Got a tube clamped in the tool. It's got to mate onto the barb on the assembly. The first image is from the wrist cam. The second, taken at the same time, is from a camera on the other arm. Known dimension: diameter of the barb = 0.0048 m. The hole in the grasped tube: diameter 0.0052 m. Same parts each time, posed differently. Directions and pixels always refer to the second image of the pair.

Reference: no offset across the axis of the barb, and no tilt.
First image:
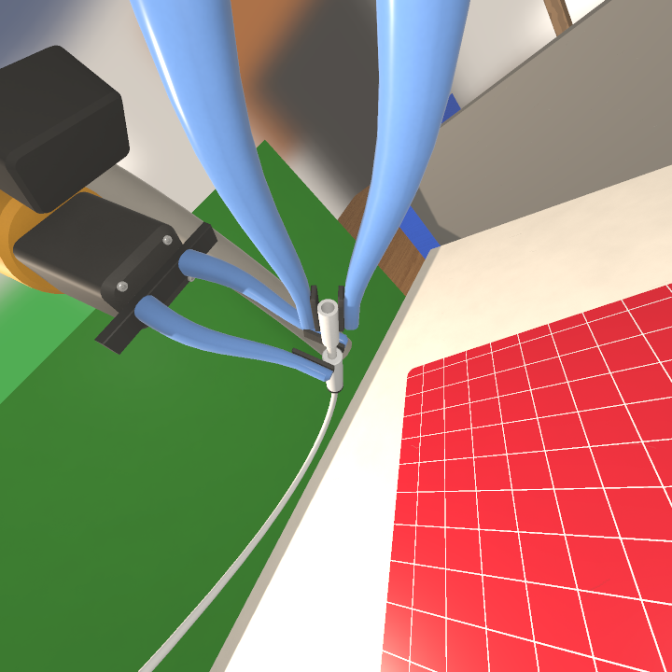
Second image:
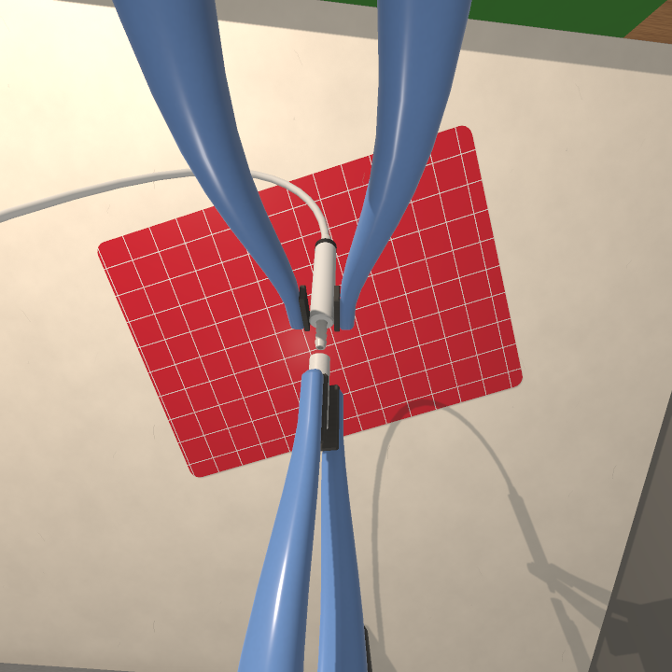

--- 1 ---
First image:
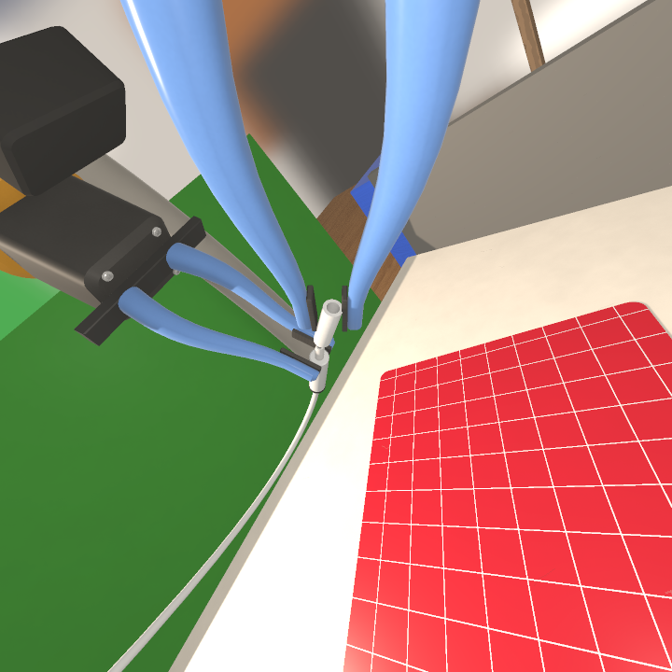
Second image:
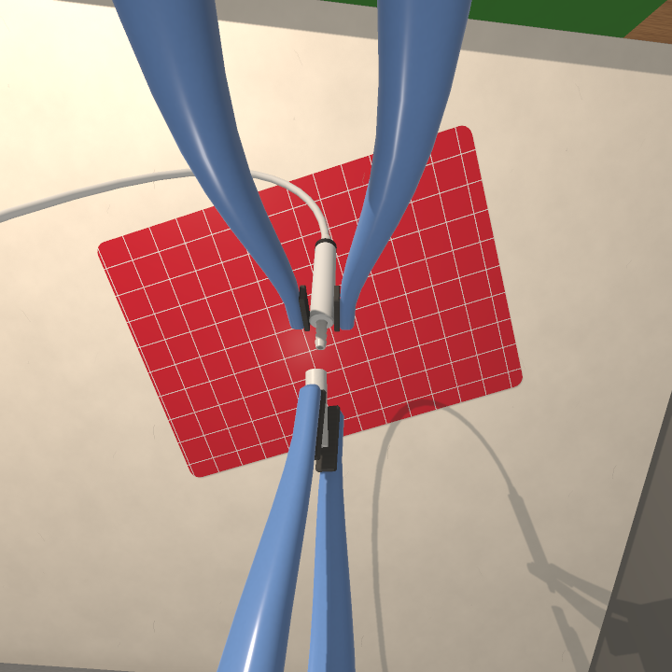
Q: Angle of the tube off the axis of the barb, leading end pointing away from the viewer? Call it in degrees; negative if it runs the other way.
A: -6

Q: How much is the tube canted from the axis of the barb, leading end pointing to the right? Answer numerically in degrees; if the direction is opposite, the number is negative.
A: -3

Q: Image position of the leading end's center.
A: [316, 371]

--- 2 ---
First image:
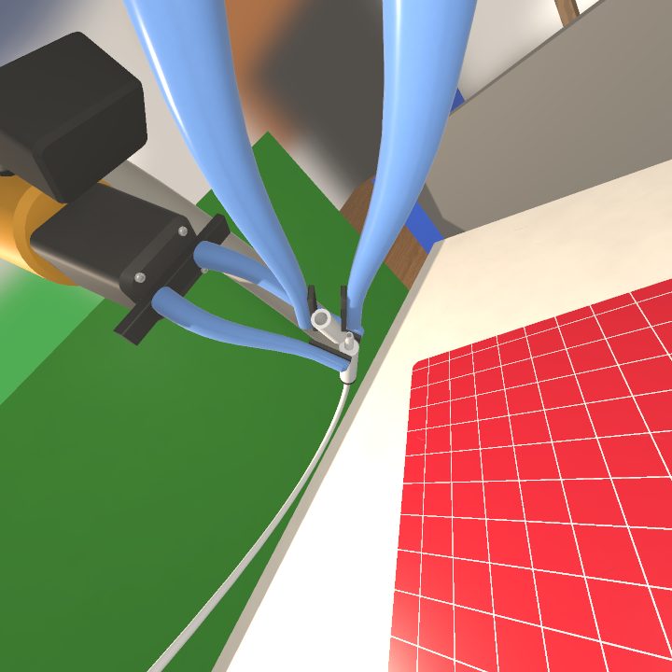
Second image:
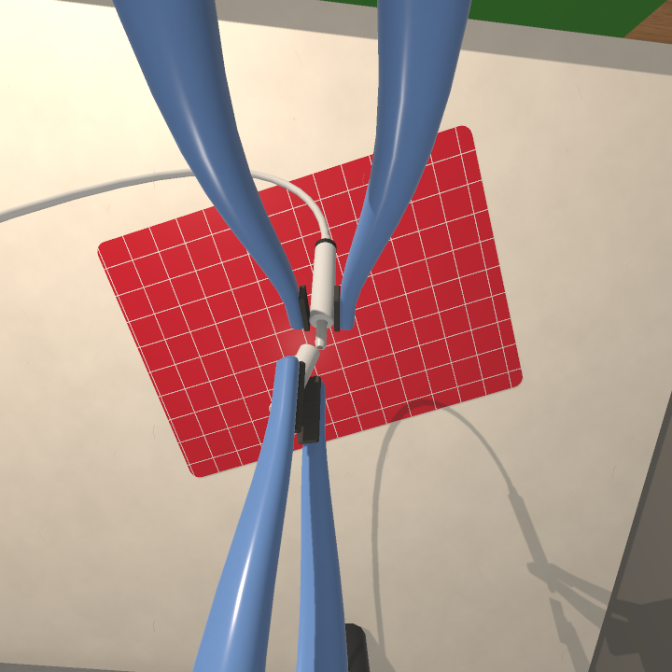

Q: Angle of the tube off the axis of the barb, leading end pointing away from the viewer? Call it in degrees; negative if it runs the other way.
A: 6

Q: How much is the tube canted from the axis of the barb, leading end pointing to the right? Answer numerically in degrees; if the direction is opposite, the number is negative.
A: 18

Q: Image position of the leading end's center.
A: [310, 350]

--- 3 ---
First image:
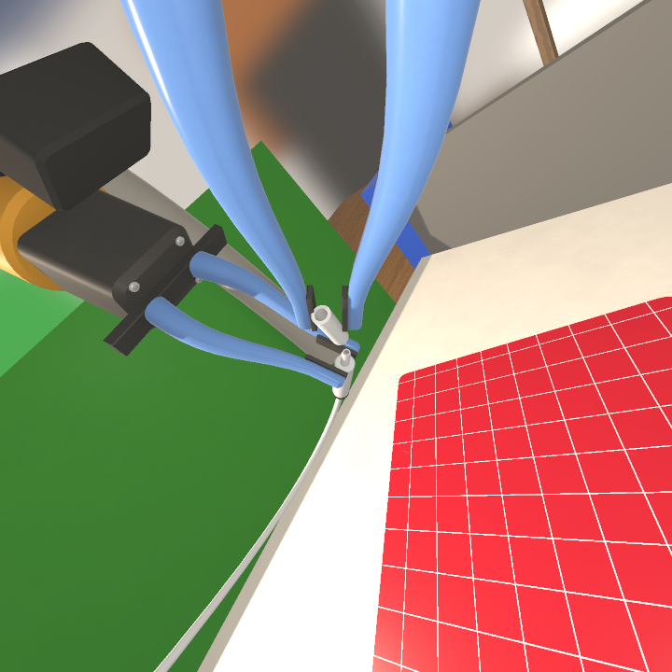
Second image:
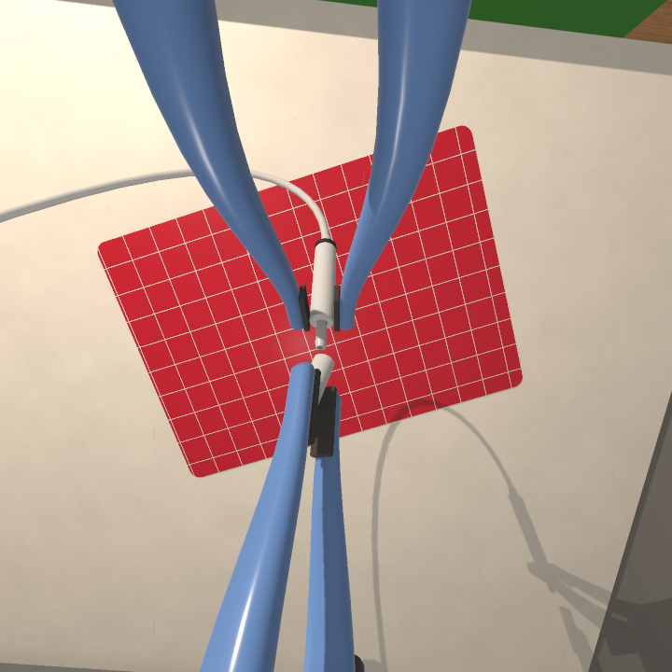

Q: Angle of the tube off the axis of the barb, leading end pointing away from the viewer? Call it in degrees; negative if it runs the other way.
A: 13

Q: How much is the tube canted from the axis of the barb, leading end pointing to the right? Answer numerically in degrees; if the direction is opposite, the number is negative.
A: 17

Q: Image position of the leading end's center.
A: [324, 360]

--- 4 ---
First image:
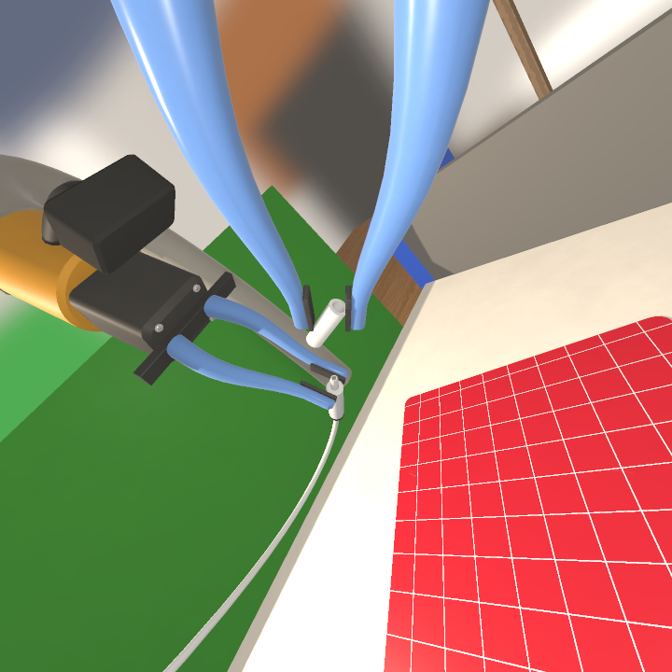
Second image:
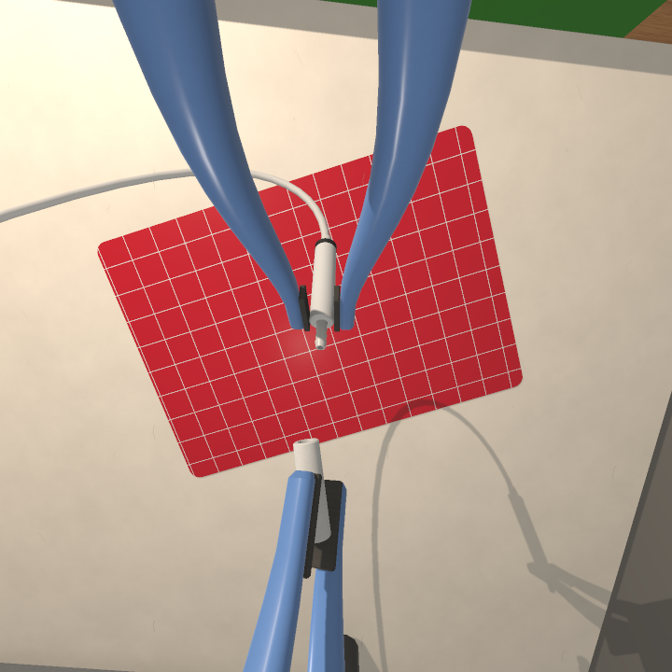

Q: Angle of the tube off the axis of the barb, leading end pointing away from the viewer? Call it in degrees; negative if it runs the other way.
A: -23

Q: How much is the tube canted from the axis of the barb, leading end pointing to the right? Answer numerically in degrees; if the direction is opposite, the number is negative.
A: -11

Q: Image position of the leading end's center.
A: [305, 441]
